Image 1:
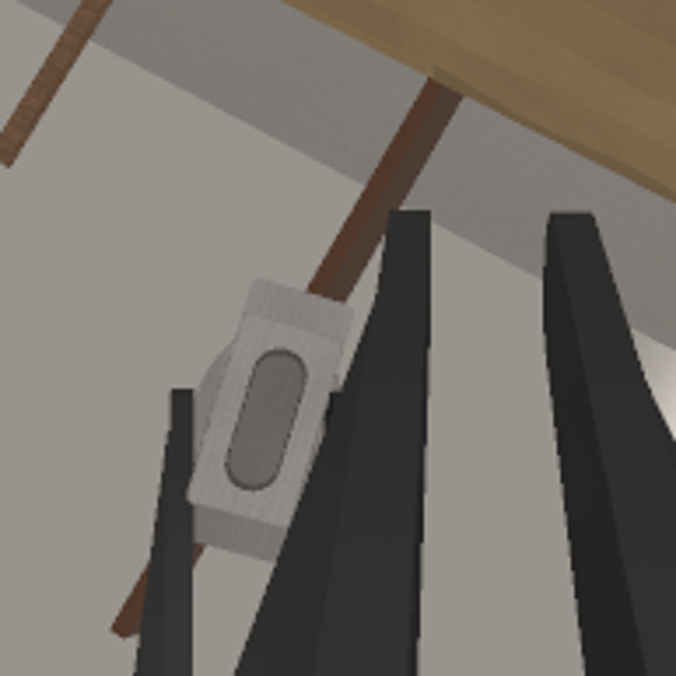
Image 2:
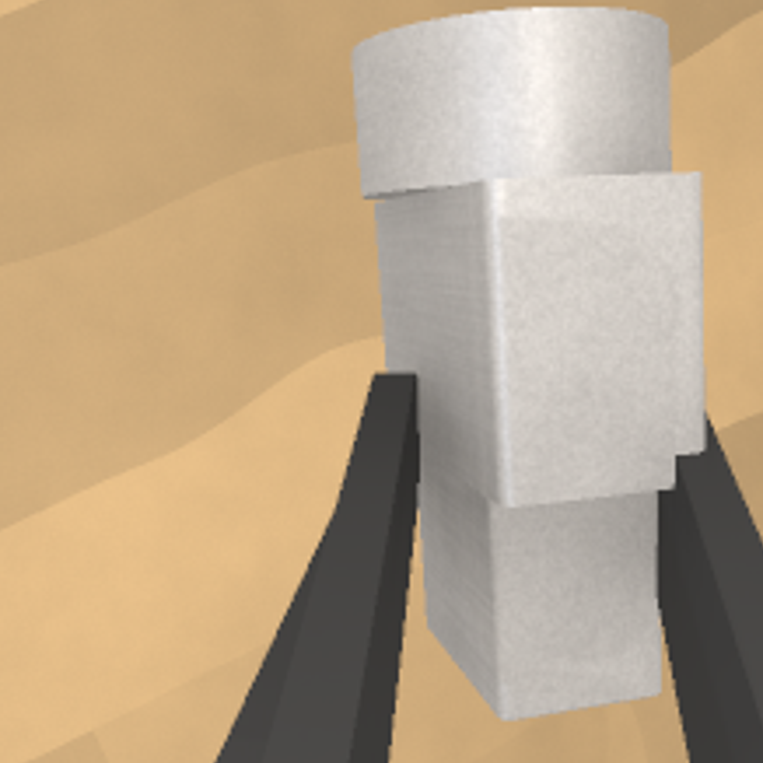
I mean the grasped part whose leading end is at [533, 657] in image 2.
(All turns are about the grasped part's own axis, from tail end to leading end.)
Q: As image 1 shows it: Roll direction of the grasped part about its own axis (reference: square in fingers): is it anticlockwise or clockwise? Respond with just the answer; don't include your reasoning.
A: clockwise

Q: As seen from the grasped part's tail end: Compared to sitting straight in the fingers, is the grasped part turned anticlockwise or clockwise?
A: anticlockwise

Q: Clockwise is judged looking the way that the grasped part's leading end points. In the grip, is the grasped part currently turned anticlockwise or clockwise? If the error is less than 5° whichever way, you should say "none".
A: anticlockwise
